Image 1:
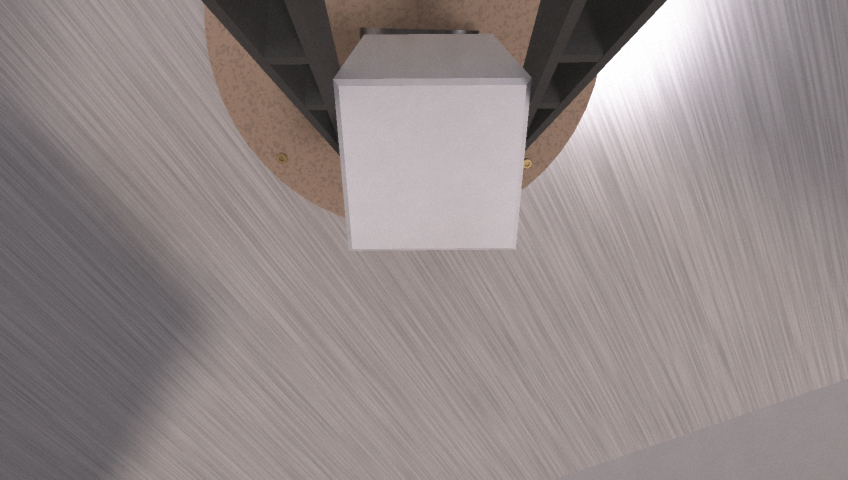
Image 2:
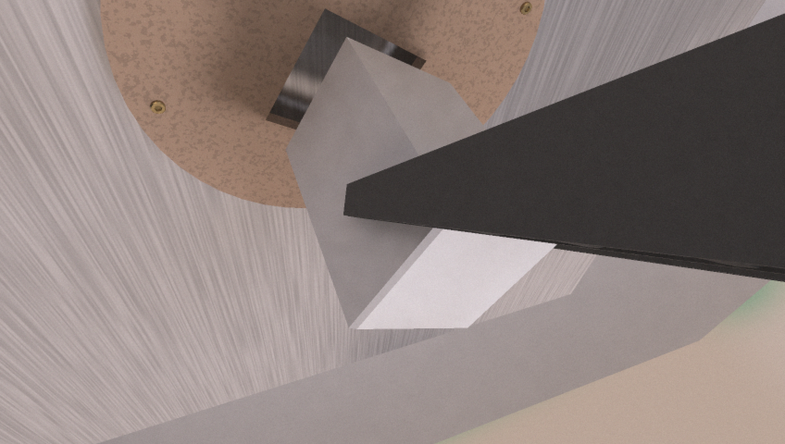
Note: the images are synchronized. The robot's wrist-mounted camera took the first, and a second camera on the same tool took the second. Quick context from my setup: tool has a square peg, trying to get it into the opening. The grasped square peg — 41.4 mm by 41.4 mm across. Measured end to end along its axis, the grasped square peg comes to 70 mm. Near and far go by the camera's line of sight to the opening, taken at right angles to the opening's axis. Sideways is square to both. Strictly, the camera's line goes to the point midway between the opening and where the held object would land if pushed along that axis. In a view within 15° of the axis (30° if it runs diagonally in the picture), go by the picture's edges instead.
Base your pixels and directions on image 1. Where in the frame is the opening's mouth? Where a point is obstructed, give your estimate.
[418, 90]
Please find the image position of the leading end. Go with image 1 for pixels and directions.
[428, 97]
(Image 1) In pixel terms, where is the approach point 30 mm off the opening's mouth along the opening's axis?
[417, 111]
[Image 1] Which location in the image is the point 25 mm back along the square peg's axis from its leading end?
[429, 118]
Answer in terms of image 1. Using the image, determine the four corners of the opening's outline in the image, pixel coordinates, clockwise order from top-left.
[359, 27], [479, 30], [471, 146], [363, 143]
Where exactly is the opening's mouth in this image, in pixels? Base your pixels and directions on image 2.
[347, 89]
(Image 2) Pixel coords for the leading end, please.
[367, 113]
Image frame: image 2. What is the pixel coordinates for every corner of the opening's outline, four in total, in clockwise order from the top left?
[324, 8], [426, 60], [364, 150], [265, 120]
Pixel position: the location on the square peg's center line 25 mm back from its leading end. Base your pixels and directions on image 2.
[395, 162]
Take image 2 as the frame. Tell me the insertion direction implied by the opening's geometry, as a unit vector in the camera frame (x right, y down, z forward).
[-0.36, -0.72, 0.60]
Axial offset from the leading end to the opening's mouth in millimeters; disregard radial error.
12.4 mm
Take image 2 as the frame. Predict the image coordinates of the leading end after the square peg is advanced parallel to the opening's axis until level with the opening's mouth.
[356, 92]
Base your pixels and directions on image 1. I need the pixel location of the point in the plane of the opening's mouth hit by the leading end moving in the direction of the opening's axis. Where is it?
[428, 89]
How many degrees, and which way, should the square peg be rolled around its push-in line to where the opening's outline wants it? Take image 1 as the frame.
2° clockwise.
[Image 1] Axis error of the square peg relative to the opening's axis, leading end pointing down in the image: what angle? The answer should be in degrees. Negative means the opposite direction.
0
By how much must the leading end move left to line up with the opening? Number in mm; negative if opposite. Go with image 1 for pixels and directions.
3.5
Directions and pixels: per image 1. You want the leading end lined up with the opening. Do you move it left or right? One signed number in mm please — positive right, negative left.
-3.5
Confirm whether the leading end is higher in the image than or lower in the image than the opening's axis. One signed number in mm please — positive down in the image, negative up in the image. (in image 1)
-0.2
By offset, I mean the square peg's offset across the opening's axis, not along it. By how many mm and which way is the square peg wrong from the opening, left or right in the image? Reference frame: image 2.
2.2 mm right
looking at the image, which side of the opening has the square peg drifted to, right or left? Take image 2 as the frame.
right
